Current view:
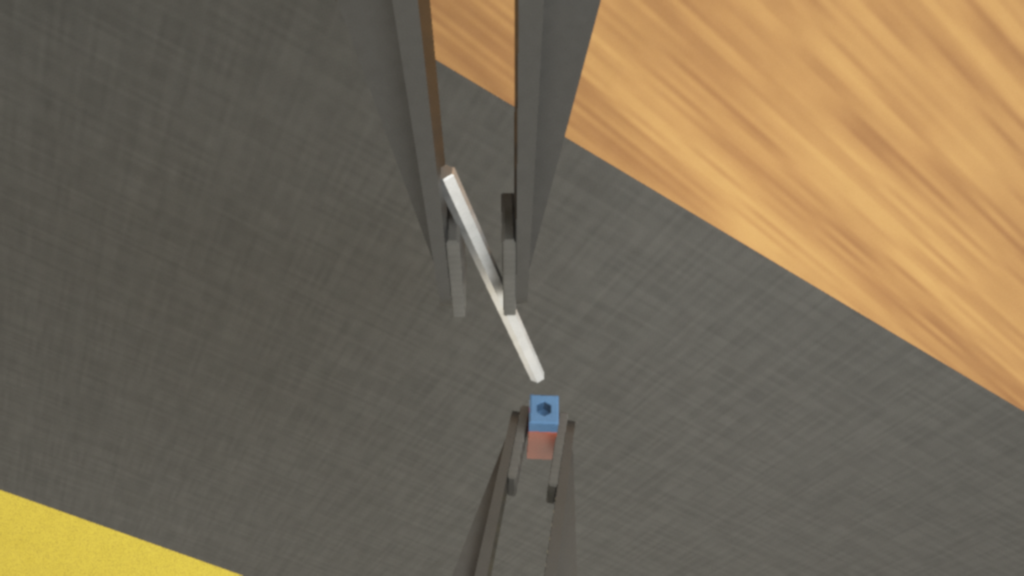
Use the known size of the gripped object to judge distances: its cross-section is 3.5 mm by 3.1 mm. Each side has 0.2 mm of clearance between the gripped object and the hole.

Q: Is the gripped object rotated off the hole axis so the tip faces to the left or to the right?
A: right
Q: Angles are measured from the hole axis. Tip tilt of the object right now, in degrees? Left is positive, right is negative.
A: -14°
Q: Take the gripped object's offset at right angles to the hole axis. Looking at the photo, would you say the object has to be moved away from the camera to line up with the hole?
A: No
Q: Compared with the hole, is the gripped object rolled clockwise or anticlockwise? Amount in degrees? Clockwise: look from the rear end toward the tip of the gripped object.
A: 2 degrees anticlockwise
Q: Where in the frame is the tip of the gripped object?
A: (537, 376)
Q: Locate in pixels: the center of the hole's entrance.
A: (544, 408)
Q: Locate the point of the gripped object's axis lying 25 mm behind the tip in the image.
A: (511, 320)
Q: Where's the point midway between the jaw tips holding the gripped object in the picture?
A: (484, 292)
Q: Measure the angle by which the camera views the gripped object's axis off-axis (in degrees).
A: 30
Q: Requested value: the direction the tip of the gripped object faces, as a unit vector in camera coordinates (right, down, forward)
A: [0.24, 0.57, 0.78]
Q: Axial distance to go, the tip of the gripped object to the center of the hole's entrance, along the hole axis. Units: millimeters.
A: 9.6 mm
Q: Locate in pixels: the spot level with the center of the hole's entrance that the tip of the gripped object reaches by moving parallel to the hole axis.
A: (536, 395)
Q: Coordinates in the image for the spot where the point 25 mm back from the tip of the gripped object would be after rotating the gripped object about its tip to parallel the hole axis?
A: (542, 318)
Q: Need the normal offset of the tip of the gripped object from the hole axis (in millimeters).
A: 4.1
